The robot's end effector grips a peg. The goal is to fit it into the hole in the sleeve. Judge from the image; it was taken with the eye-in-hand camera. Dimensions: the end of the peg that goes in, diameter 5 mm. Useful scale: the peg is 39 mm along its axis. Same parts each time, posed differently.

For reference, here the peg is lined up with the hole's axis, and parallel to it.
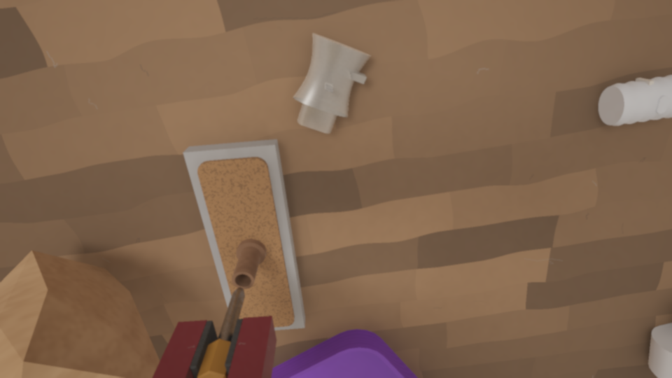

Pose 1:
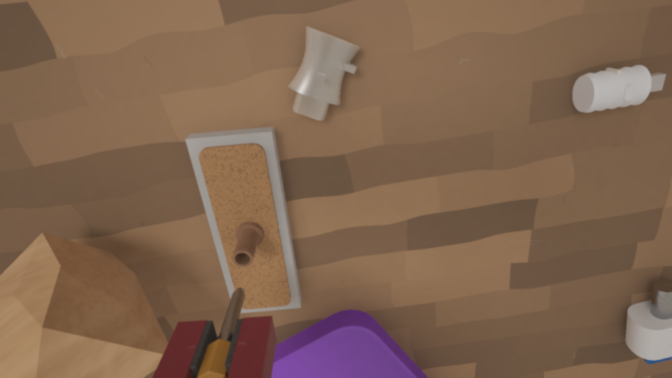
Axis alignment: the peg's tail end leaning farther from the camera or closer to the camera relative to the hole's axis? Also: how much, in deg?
0.1 deg closer
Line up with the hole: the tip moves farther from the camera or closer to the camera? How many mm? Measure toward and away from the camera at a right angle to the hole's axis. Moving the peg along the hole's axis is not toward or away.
0.8 mm closer
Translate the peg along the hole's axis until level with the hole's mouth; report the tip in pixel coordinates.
(248, 261)
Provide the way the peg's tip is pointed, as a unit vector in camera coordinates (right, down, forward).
[-0.03, -0.45, 0.89]
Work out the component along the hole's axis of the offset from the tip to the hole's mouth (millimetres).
17.8
